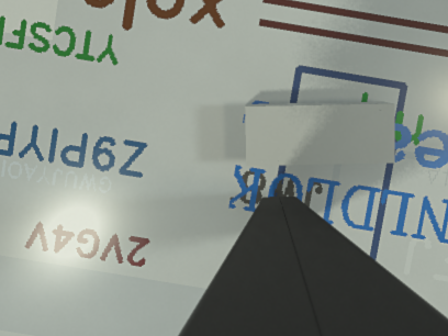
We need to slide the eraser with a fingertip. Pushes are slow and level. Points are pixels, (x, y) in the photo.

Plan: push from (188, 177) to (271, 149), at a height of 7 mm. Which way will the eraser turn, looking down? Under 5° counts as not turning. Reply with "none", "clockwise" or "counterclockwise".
none

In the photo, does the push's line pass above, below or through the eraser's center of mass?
Through it

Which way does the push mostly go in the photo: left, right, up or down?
right
